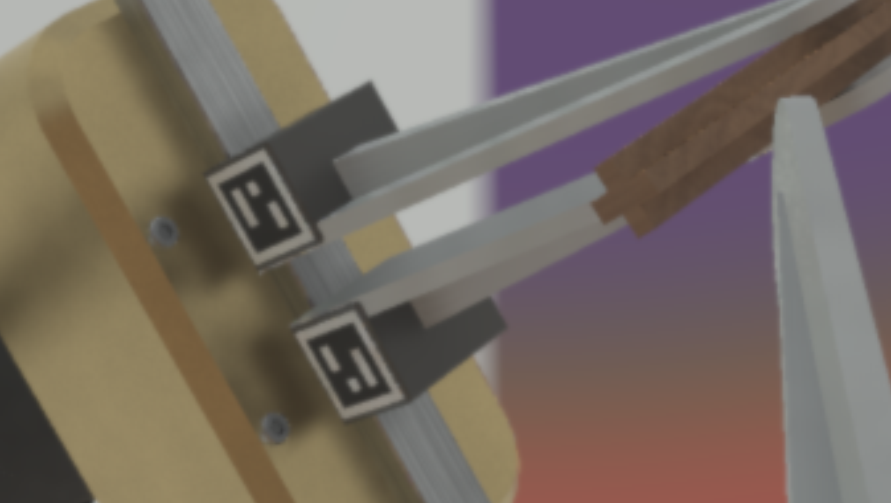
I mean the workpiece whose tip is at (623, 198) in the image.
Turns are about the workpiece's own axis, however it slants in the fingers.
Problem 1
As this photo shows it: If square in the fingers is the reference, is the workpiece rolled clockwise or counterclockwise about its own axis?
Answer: Counterclockwise

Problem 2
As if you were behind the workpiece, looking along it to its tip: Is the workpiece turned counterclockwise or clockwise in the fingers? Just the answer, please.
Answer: Clockwise
